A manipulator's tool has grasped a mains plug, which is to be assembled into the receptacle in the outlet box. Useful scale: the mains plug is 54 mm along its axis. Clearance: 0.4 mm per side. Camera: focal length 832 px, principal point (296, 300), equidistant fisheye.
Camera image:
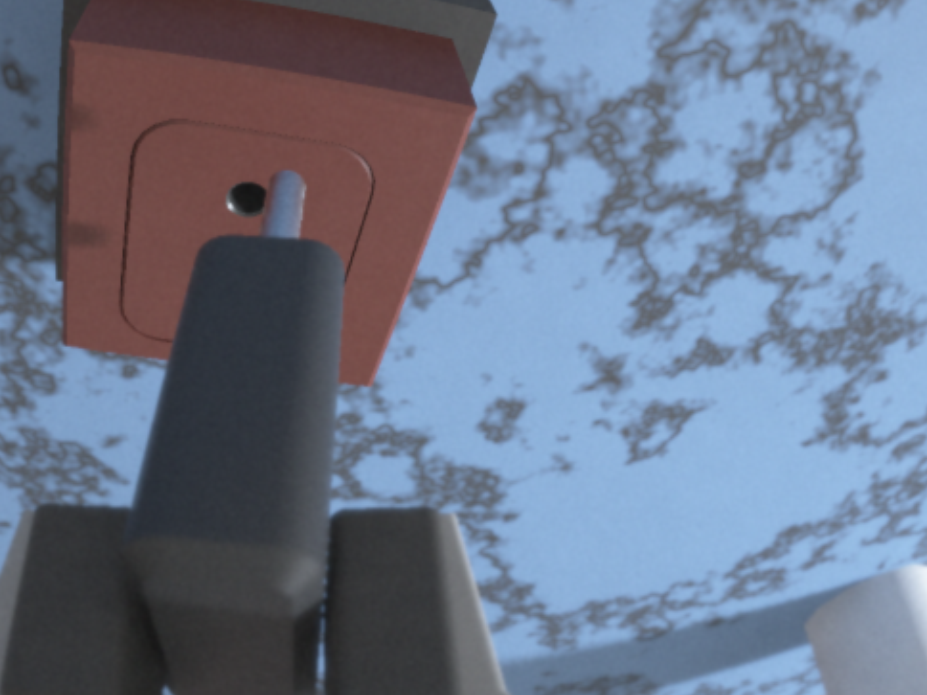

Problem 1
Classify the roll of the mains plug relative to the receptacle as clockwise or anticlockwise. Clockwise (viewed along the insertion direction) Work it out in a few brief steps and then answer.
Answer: Across its leading end, its midline runs from (270, 245) to (304, 247)
Matched to the receptacle, that would run from (270, 243) to (303, 249)
So it's rolled about 11° anticlockwise
Final answer: Anticlockwise
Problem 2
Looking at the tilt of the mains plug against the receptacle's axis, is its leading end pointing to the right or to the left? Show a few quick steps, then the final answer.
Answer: Leading end at (287, 246)
50 mm back along its center line: (235, 617)
If it were straight, that would be at (284, 623)
The difference has a component of 49.9 px to the left
At about 11.81 px/mm, that's 49.9 / 11.81 = 4.2 mm
Its back end leans asin(4.2 / 50) = 5° that way, so its leading end points to the right
Final answer: Right
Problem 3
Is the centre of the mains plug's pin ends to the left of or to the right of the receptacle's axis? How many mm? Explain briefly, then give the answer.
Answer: Leading end at (287, 246), receptacle at (237, 252)
Gap along the axis ≈ 11.6 mm
Pushed straight in, it lands at (287, 192)
Its miss has a component of 47.1 px to the right
Scale that way ≈ 7.17 px/mm
Offset = 47.1 / 7.17 = 6.6 mm
Final answer: 6.6 mm right
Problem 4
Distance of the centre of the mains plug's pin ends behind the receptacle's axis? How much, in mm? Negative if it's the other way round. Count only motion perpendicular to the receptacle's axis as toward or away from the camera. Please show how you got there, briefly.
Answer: Leading end at (287, 246), receptacle at (237, 252)
Gap along the axis ≈ 11.6 mm
Pushed straight in, it lands at (287, 192)
Its miss has a component of 62.0 px toward the viewer
Scale that way ≈ 5.66 px/mm
Offset = 62.0 / 5.66 = 11.0 mm
Final answer: -11.0
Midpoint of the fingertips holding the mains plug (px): (240, 573)
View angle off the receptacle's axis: 40°
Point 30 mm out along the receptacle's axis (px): (225, 415)
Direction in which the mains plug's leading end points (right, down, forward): [0.08, -0.67, 0.74]
